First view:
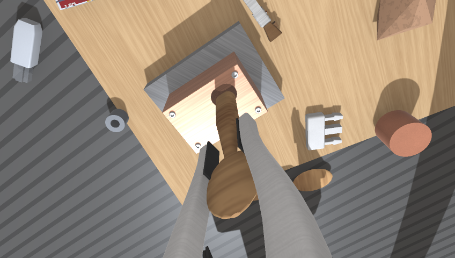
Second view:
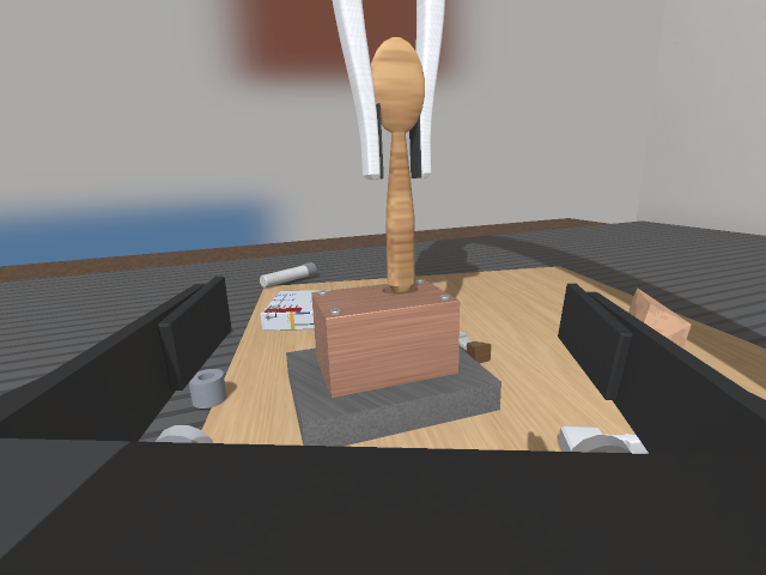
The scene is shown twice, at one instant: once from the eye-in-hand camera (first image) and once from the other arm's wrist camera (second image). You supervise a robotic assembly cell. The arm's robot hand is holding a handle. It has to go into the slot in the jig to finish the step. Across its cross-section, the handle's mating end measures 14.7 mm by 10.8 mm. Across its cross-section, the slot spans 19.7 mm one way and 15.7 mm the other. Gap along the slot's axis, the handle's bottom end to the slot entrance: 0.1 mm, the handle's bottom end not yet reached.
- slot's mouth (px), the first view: x=223, y=95
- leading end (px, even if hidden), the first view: x=225, y=97
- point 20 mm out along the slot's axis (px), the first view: x=224, y=106
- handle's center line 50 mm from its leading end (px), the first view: x=228, y=129
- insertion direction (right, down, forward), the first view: [-0.04, -0.45, 0.89]
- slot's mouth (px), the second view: x=400, y=289
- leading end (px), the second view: x=401, y=290
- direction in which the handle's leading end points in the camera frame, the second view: [0.02, 0.96, 0.27]
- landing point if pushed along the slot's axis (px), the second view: x=401, y=290
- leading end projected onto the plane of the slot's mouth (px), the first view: x=225, y=97

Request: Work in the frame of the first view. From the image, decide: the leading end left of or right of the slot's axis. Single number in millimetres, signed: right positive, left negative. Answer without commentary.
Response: 0.9

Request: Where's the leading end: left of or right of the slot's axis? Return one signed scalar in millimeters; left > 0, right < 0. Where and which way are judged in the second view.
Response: -0.7
